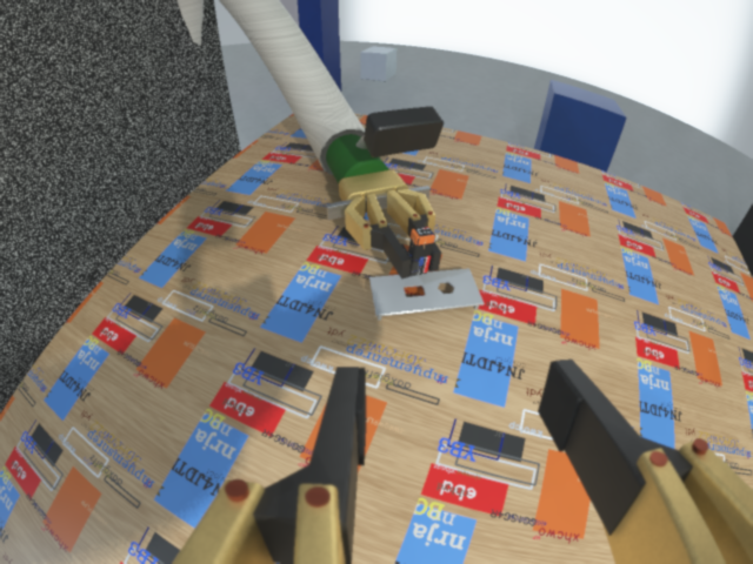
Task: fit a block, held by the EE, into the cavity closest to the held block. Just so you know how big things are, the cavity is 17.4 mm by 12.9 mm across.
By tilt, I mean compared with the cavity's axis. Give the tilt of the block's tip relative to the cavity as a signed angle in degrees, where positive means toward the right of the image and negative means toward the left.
-3°
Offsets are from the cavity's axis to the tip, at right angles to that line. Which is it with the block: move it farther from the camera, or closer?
Move it closer to the camera, 9.4 mm.
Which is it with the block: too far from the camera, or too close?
Too far from the camera, 9.4 mm.
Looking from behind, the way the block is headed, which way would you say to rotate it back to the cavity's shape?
Clockwise.
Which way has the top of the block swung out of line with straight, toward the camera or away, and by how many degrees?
Away from the camera, 4°
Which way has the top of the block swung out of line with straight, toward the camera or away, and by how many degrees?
Away from the camera, 4°
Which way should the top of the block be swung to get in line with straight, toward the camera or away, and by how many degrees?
Toward the camera, 4°
